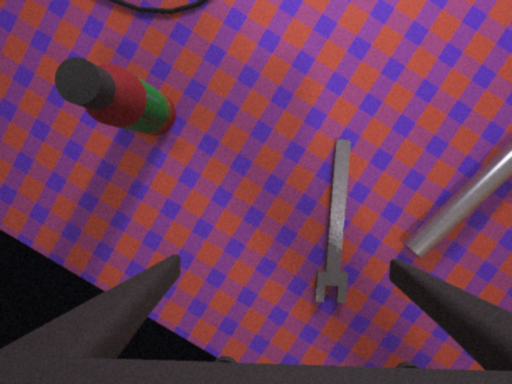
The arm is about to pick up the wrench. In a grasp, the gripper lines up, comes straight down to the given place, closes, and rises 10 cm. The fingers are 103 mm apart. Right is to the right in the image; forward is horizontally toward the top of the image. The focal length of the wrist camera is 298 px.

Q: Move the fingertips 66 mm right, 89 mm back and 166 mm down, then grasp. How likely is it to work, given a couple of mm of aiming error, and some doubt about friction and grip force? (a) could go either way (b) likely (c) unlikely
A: a

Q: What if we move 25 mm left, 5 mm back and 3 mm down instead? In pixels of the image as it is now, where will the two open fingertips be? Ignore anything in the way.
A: (133, 271) and (335, 275)

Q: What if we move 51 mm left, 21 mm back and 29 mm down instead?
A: (111, 280) and (281, 284)

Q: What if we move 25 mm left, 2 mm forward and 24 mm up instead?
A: (105, 278) and (352, 284)

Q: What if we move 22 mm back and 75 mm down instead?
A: (209, 258) and (346, 261)

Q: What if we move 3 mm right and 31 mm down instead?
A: (200, 247) and (372, 250)

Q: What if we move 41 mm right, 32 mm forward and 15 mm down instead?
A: (262, 197) and (458, 200)

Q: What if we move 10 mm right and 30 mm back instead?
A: (201, 321) and (406, 327)

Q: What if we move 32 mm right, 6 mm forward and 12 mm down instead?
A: (245, 247) and (441, 250)
